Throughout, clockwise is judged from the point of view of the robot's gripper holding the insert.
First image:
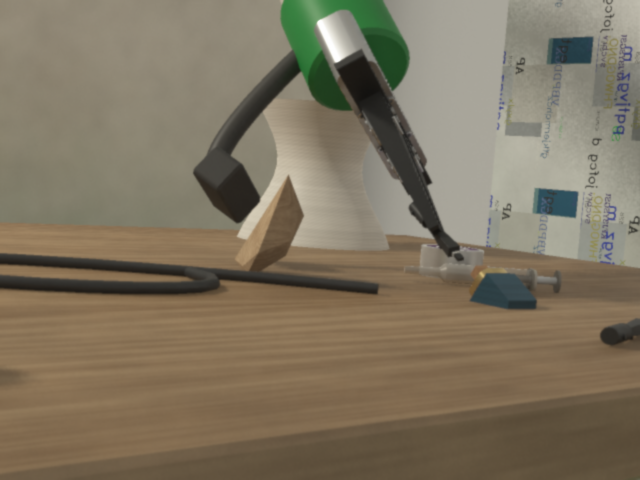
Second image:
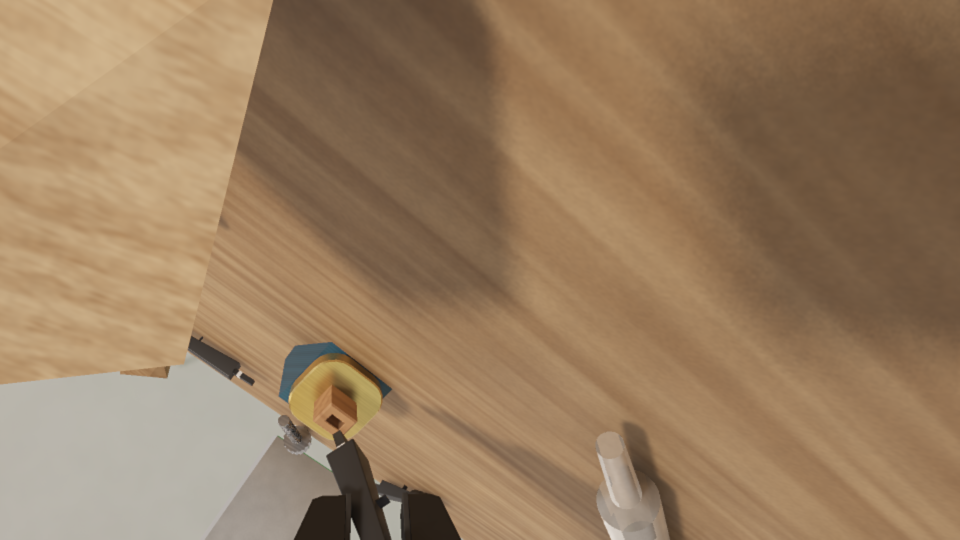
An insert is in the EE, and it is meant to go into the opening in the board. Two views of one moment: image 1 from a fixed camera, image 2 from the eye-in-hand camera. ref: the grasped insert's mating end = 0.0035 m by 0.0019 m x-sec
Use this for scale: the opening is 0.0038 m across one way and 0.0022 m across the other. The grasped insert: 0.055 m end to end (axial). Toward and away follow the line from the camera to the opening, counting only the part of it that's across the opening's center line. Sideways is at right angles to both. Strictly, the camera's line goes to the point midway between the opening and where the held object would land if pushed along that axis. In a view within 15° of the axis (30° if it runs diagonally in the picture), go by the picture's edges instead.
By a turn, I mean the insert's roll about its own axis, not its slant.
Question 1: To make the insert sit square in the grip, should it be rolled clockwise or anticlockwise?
clockwise
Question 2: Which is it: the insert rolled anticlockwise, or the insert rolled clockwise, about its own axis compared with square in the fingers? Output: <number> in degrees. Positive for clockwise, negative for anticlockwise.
-32
